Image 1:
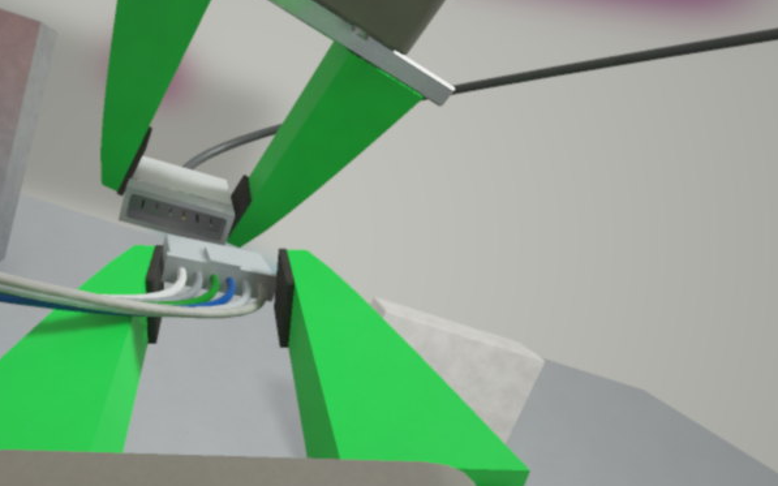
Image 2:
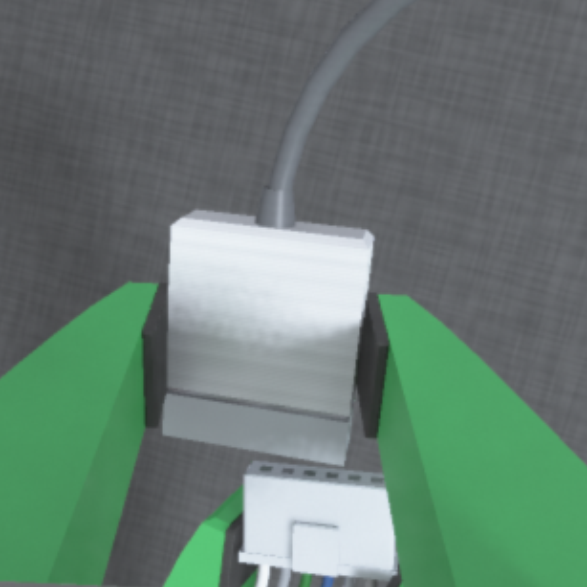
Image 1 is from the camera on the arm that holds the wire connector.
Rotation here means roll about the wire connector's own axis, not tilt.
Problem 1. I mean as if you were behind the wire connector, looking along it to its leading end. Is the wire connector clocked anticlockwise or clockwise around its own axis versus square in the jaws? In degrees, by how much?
14 degrees clockwise
